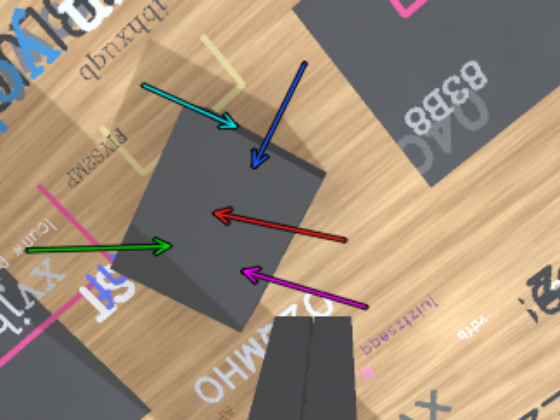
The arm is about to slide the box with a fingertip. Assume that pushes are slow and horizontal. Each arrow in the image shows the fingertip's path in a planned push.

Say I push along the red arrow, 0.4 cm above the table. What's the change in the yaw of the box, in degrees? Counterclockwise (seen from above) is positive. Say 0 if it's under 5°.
0

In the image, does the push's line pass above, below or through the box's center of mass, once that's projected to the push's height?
Through it

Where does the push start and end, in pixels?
From [344, 240] to [215, 213]
